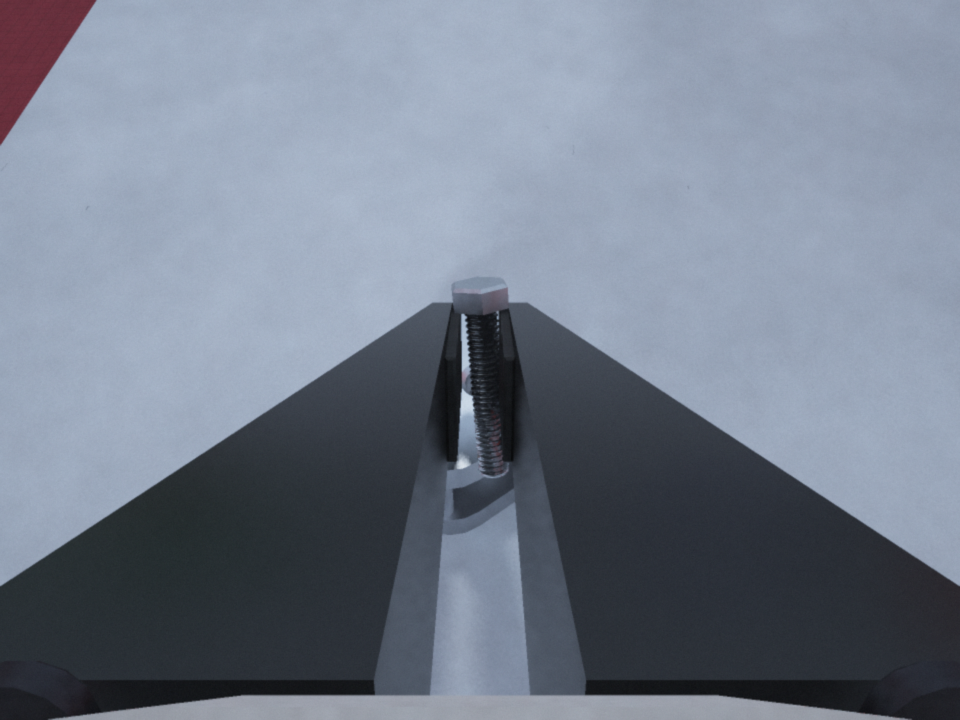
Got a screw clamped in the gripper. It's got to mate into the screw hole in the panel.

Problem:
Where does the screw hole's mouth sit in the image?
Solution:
(482, 379)

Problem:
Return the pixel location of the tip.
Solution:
(493, 470)

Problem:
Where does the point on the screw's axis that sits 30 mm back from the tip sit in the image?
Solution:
(481, 320)

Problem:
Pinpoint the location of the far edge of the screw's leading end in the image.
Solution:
(494, 463)

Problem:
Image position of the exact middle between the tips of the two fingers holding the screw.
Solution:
(479, 344)

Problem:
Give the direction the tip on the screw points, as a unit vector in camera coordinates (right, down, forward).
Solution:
[0.08, 0.93, 0.35]

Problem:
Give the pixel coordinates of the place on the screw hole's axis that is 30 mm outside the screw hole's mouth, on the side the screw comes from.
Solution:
(483, 280)

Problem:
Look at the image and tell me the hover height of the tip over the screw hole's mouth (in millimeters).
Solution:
2 mm

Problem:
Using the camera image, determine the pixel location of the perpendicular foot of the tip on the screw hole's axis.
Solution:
(482, 375)

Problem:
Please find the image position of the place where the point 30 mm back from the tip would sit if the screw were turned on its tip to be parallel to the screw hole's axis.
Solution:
(496, 377)

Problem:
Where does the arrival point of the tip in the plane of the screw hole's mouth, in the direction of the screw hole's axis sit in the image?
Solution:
(493, 474)

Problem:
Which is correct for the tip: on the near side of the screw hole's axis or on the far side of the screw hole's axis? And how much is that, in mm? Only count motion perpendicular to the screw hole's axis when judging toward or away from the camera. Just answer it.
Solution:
near side, 23 mm

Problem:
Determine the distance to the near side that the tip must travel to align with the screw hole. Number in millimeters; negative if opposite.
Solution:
-23

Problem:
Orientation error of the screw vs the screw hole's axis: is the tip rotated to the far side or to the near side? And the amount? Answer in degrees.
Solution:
near side, 32 deg

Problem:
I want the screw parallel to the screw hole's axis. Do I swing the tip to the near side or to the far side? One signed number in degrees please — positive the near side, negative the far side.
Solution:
-32

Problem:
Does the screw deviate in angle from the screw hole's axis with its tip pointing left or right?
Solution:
right

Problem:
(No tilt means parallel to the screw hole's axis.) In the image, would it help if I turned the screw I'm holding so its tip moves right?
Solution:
No

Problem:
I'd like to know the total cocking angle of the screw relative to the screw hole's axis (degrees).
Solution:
32 deg
